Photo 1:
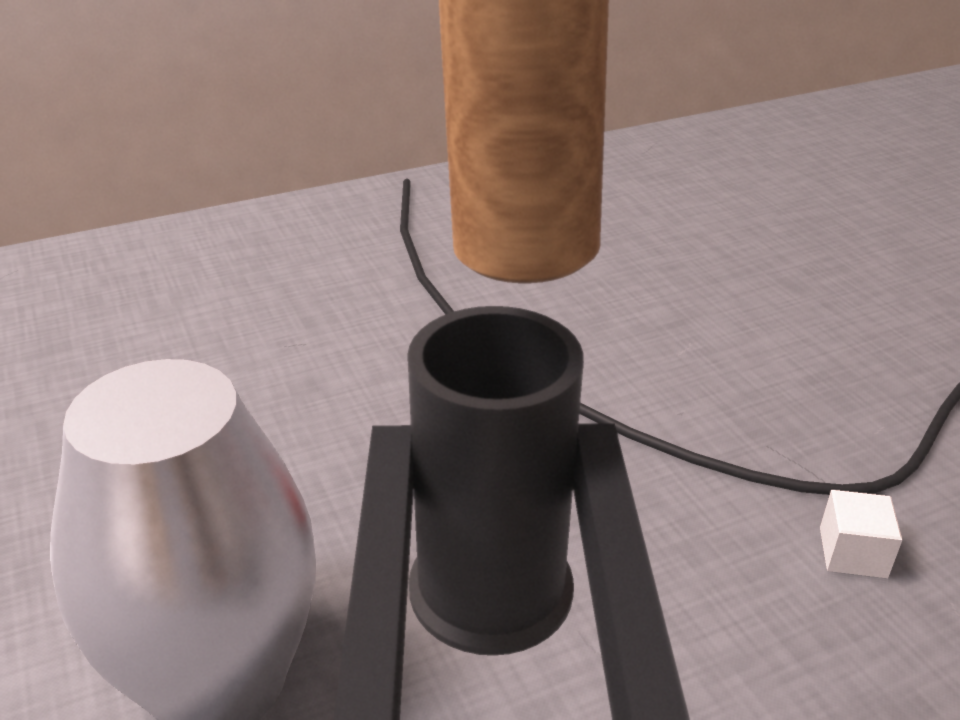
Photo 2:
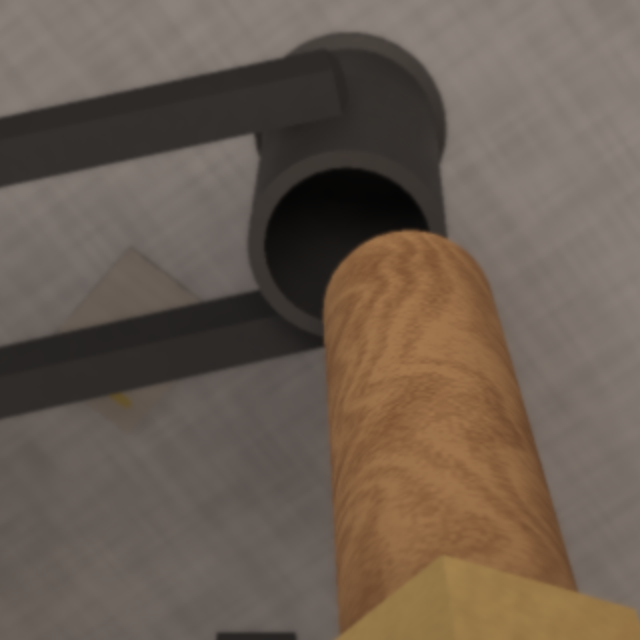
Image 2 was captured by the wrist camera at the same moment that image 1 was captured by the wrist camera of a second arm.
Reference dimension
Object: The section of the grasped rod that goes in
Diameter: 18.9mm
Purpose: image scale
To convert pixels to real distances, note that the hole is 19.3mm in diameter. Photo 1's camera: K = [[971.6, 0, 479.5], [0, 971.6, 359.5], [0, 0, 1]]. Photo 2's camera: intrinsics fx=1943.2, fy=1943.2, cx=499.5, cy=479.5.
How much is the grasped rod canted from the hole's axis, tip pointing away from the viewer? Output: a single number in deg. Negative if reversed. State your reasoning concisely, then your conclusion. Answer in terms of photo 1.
If it were straight, the grasped rod would be seen about 60° from end-on
It's seen about 63° from end-on
Its tail end leans 63 - 60 = 3° away from the viewer, so its tip points toward the viewer
Answer: -3

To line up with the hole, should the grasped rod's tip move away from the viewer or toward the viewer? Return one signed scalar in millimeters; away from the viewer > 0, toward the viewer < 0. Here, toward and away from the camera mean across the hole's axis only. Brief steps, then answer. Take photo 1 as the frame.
Photo 1: tip at (526, 252), hole at (495, 353)
Photo 2: tip at (408, 309), hole at (348, 247)
Let g be the gap along the axis, d the offset away from photo 1's camera, and s the offset to the right in photo 1
s ≈ 3.7 mm
In photo 1 it looks 13.3 mm out along the axis: 0.81 g + 0.58 d - 0.01 s = 13.3
In photo 2 it looks 6.8 mm across the axis (right is positive): 0.99 d + 0.16 s = 6.8
Solving: g = 12.0 mm, d = 6.3 mm
Answer: -6.3

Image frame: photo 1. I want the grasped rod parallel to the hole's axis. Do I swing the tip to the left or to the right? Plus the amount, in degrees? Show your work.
Tip at (526, 252)
20 mm back along its center line: (524, 101)
If it were straight, that would be at (532, 104)
The difference has a component of 7.6 px to the left
At about 8.47 px/mm, that's 7.6 / 8.47 = 0.9 mm
Its tail end leans asin(0.9 / 20) = 3° that way, so its tip points to the right
Answer: left, 3°

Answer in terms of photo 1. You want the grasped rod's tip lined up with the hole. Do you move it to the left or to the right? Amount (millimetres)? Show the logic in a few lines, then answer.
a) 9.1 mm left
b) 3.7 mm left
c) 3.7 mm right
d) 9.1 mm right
Tip at (526, 252), hole at (495, 353)
Gap along the axis ≈ 11.8 mm
Pushed straight in, it lands at (523, 327)
Its miss has a component of 27.2 px to the right
Scale that way ≈ 7.44 px/mm
Offset = 27.2 / 7.44 = 3.7 mm
Answer: b
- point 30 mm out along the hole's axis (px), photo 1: (499, 139)
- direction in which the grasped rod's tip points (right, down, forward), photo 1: [0.04, 0.83, 0.55]
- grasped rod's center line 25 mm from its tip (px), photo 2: (422, 394)
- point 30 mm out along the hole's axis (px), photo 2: (345, 352)
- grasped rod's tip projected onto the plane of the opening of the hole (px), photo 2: (406, 270)

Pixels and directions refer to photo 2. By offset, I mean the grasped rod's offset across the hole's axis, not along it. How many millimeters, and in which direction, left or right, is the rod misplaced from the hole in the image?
6.7 mm, right

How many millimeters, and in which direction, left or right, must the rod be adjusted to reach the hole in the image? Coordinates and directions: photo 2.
6.7 mm, left
